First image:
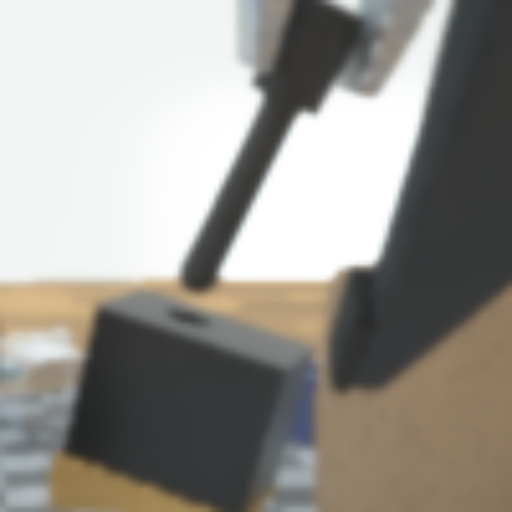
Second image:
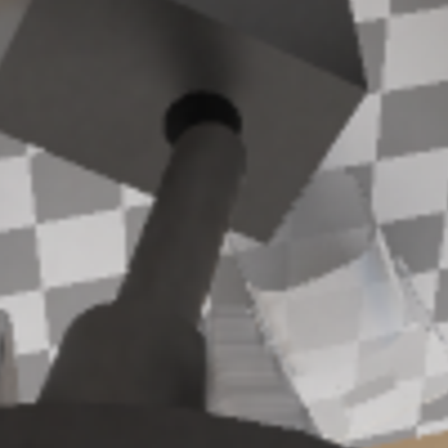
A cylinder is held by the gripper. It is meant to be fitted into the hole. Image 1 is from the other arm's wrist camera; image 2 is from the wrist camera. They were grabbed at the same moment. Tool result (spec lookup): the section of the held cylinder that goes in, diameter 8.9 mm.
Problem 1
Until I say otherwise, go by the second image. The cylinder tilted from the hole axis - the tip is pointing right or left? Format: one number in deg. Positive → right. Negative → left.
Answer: 11
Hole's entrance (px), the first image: (189, 318)
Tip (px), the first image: (189, 291)
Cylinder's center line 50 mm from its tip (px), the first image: (298, 71)
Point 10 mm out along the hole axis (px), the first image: (201, 272)
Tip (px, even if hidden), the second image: (216, 141)
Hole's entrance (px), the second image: (202, 125)
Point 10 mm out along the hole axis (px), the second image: (203, 169)
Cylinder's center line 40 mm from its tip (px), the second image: (145, 345)
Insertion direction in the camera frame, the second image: [-0.02, -0.61, 0.79]
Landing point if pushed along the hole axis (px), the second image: (215, 116)
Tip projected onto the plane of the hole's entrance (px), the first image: (182, 318)
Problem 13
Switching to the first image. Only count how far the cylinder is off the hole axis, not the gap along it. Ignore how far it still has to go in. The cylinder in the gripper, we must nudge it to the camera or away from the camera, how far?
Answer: Away from the camera, 2 mm.
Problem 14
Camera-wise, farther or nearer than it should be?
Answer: Nearer
